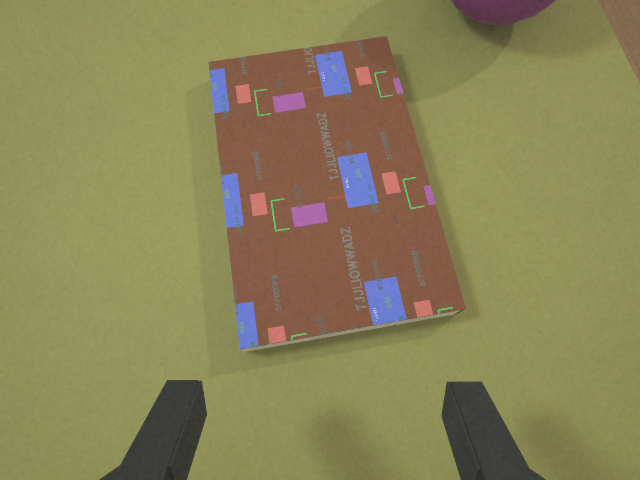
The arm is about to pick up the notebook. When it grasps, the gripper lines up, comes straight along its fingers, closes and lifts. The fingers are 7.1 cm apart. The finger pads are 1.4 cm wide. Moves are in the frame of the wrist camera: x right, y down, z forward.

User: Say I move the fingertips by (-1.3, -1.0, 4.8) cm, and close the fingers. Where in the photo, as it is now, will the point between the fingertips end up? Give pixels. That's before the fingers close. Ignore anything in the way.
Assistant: (292, 331)

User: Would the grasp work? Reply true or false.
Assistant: false

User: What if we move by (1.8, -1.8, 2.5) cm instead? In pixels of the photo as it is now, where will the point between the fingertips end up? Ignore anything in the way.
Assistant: (374, 322)

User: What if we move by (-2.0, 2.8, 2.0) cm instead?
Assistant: (266, 458)
